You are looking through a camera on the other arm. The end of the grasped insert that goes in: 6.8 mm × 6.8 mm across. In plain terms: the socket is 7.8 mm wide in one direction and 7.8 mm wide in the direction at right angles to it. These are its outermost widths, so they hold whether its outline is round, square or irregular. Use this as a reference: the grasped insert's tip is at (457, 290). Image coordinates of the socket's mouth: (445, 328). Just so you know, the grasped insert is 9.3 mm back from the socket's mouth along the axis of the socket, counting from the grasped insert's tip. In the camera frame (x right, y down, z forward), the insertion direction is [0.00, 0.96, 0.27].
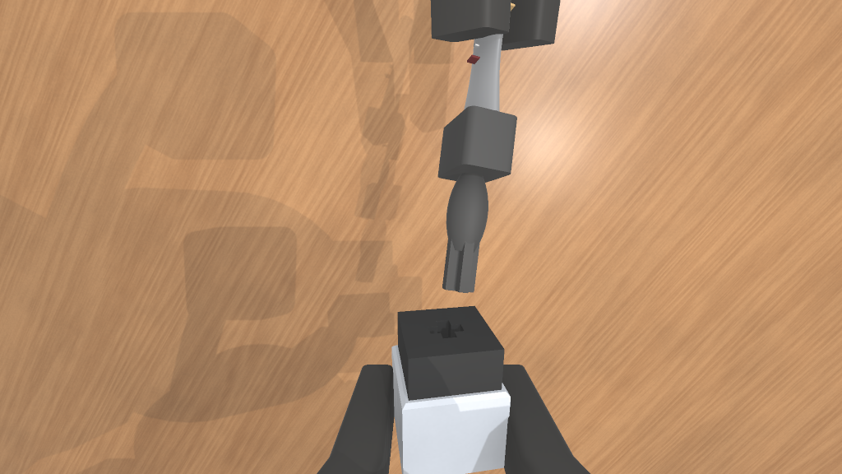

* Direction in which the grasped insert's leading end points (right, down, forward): [-0.12, 0.99, -0.04]
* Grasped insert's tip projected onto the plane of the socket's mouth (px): (456, 327)

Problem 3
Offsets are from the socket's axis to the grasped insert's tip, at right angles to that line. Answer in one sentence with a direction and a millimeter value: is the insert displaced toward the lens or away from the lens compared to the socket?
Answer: It is displaced 0.7 mm away from the lens.

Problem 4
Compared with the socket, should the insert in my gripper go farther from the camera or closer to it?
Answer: It should go closer to the camera.

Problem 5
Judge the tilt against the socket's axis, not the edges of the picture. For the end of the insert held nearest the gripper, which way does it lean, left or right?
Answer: right

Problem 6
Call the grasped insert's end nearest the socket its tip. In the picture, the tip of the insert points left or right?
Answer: left

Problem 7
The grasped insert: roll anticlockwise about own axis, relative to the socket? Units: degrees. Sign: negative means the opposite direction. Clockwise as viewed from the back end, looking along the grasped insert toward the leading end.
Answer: 5

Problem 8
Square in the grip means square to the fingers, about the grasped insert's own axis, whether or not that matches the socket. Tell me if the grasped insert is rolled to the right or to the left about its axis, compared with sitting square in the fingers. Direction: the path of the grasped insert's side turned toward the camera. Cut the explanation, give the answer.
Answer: Left

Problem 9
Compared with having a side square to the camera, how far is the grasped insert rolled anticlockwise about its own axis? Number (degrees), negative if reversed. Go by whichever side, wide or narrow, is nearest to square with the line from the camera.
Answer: 22

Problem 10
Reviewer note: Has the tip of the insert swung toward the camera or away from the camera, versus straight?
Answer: The tip has swung 19° toward the camera.
